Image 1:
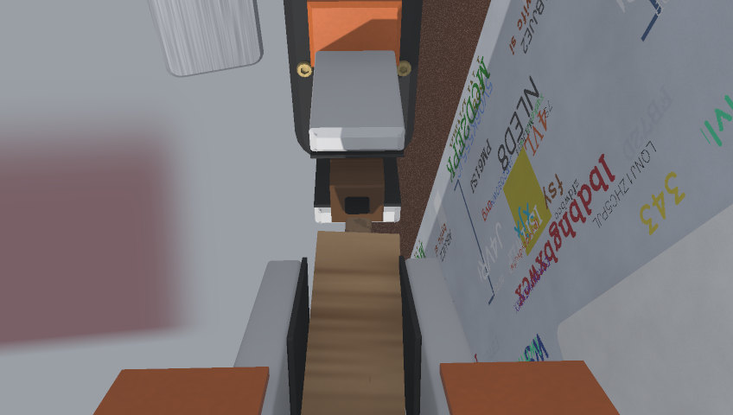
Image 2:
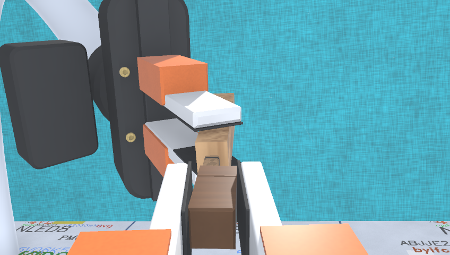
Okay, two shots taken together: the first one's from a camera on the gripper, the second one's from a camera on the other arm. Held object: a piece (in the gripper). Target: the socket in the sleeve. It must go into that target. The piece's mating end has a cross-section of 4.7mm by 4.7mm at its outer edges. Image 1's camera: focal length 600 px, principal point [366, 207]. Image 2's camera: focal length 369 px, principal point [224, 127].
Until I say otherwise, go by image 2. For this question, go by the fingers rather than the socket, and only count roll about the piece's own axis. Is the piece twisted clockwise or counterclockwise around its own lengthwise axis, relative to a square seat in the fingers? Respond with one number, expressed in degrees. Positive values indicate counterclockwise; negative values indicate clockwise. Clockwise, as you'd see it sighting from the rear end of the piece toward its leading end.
-2
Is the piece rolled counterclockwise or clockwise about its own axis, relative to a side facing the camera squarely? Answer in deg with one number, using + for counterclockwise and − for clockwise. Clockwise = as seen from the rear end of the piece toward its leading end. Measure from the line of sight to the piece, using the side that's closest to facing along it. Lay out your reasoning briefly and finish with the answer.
Across its leading end, its midline runs from [203, 170] to [218, 170]
Square to the camera, that would run from [203, 168] to [218, 172]
So it's rolled about 15° clockwise
Answer: -15
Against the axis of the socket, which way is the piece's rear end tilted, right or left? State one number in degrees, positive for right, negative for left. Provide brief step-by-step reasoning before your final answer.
Leading end at [210, 170]
30 mm back along its center line: [218, 135]
If it were straight, that would be at [217, 138]
The difference has a component of 0.0 px right
At about 2.64 px/mm, that's 0.0 / 2.64 = 0.0 mm
Its rear end leans asin(0.0 / 30) = 0° that way
Answer: 0
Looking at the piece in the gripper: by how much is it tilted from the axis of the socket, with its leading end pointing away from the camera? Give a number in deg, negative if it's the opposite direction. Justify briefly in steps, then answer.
Leading end at [210, 170]
30 mm back along its center line: [218, 135]
If it were straight, that would be at [217, 138]
The difference has a component of 3.0 px towards the camera
At about 2.49 px/mm, that's 3.0 / 2.49 = 1.2 mm
Its rear end leans asin(1.2 / 30) = 2° that way, so its leading end points away from the camera
Answer: 2
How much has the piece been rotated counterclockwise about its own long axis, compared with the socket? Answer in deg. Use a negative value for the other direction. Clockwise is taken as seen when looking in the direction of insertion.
-2
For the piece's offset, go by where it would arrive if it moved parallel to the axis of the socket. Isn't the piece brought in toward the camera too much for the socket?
No
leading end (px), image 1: [358, 225]
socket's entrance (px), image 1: [357, 205]
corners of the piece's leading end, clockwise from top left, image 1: [345, 216], [371, 217], [370, 234], [345, 233]
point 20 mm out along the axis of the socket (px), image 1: [359, 290]
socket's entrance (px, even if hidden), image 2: [219, 182]
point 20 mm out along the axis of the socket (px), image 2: [223, 155]
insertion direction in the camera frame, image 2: [-0.05, 0.30, -0.95]
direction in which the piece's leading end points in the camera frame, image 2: [-0.06, 0.34, -0.94]
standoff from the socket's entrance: 8.0 mm
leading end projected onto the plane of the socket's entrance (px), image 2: [208, 182]
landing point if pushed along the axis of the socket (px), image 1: [357, 194]
